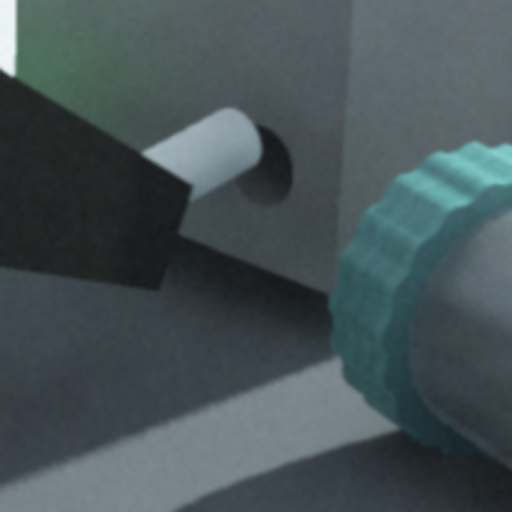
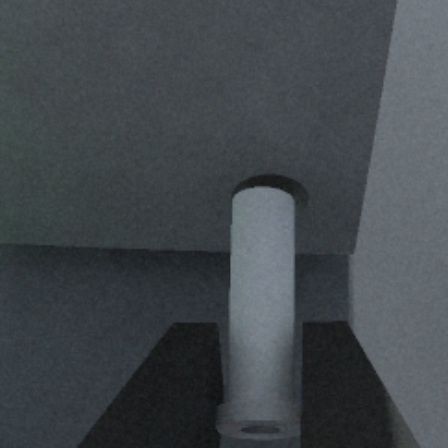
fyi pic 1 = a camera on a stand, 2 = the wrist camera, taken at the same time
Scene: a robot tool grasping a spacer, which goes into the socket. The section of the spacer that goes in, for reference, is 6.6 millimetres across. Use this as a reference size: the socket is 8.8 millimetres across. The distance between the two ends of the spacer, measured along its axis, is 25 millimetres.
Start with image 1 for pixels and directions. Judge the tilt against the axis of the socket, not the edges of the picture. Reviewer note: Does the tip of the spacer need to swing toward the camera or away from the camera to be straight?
The tip needs to swing 5° away from the camera.

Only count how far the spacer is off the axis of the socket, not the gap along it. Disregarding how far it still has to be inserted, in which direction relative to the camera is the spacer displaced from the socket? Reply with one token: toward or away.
toward

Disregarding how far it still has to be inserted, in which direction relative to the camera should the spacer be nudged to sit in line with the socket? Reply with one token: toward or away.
away

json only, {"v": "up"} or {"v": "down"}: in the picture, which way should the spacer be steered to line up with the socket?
{"v": "down"}

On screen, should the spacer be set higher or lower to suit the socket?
lower

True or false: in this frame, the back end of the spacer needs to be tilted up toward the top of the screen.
True

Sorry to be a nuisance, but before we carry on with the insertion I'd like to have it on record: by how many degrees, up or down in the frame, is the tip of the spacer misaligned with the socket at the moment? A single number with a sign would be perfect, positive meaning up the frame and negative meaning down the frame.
+9°
